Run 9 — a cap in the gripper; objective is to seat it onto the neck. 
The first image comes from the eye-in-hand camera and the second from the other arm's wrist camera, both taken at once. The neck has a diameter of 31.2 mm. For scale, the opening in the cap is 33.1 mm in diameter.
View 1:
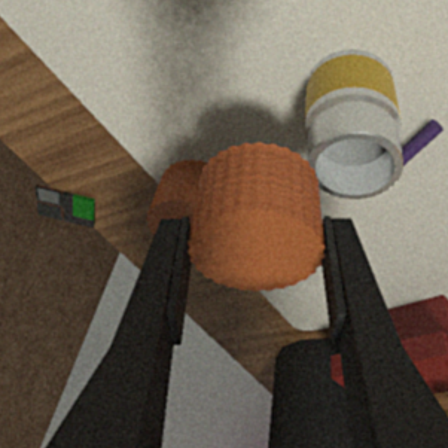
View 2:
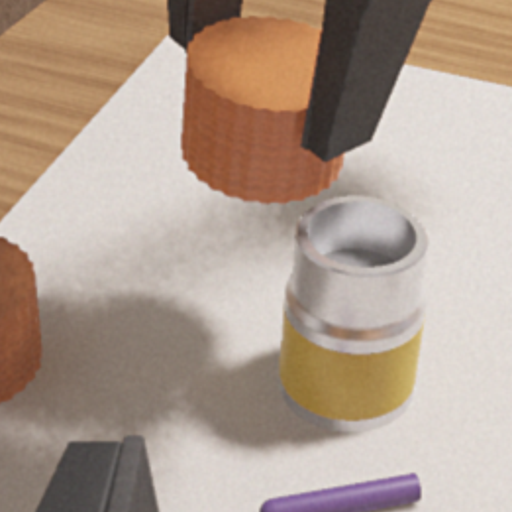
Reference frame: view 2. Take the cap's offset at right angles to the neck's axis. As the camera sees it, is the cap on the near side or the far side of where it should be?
the far side
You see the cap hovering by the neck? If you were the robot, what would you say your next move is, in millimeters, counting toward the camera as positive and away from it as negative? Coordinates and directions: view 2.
+19 mm
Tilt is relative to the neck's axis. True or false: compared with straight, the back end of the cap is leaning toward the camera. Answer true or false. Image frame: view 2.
true
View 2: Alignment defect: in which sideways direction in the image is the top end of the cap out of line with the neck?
Right
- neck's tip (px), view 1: (354, 168)
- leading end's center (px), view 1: (258, 187)
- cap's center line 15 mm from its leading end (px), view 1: (257, 223)
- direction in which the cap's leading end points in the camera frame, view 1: [0.03, -0.64, 0.76]
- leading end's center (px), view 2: (262, 152)
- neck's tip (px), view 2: (362, 233)
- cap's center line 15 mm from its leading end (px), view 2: (268, 100)
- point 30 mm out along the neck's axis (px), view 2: (373, 123)
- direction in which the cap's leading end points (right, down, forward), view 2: [-0.17, 0.77, 0.62]
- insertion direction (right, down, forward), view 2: [-0.11, 0.81, 0.57]
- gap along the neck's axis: 8 mm
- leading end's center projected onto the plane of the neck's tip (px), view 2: (261, 179)
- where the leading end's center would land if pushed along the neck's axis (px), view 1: (261, 169)
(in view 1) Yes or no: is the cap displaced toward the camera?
No
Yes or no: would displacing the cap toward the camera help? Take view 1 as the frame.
Yes
